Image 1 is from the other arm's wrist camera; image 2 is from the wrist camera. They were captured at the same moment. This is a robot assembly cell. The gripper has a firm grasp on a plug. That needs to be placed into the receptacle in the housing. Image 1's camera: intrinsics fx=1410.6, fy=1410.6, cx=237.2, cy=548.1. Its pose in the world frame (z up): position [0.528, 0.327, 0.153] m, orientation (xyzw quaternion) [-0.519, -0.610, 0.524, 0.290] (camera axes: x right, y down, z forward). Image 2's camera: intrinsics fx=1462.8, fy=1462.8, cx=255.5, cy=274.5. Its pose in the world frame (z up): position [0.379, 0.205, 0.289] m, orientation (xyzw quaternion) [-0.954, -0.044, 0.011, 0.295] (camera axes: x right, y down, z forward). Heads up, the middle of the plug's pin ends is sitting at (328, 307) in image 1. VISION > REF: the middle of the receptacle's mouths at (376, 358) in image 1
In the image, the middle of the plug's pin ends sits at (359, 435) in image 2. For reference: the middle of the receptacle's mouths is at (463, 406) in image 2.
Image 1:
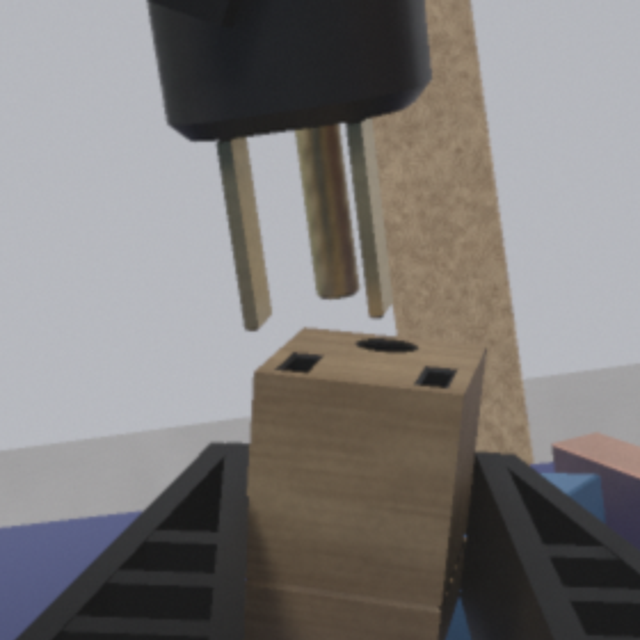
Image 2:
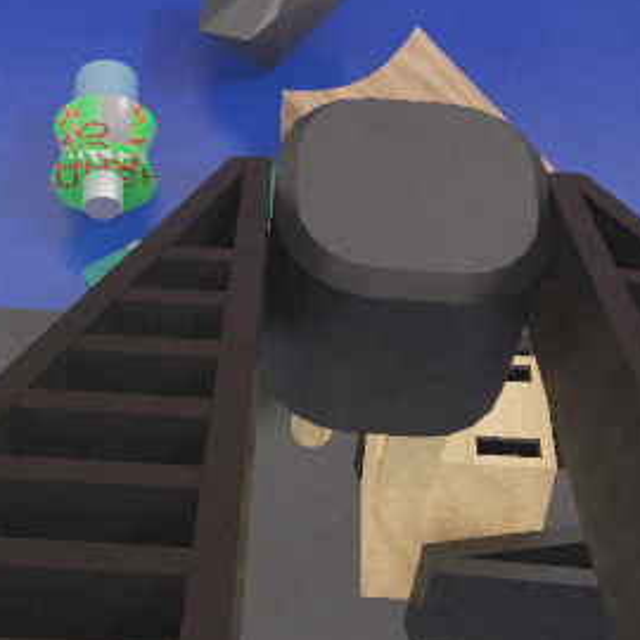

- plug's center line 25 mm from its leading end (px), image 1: (296, 57)
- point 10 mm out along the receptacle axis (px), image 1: (385, 252)
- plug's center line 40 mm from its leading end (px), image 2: (407, 224)
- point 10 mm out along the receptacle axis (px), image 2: (473, 348)
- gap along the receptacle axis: 2 mm
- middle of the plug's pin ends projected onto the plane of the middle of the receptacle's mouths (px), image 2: (358, 445)
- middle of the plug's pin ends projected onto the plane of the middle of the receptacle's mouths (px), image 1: (327, 324)

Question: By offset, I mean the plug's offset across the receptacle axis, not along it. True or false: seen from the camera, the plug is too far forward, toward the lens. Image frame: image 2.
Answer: True

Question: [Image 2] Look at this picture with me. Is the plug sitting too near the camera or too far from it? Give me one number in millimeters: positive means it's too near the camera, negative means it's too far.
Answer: +9 mm

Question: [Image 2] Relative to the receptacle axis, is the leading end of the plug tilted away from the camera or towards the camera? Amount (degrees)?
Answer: away, 11°

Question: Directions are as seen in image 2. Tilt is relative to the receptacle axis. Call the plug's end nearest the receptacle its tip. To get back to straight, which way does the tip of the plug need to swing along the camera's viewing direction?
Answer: Toward the camera

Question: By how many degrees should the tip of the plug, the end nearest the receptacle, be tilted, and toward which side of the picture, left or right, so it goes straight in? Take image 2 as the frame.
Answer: 4° to the right

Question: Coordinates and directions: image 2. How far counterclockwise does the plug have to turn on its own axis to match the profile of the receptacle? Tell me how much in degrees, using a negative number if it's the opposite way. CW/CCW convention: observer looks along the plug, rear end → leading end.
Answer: -1
